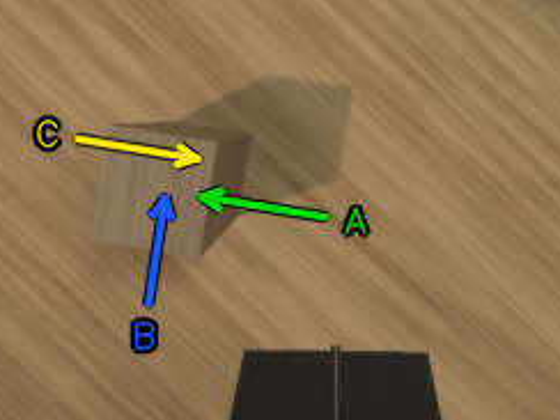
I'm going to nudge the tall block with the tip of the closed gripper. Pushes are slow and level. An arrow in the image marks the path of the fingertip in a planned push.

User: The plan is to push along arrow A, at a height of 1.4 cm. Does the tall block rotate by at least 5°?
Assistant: Yes.
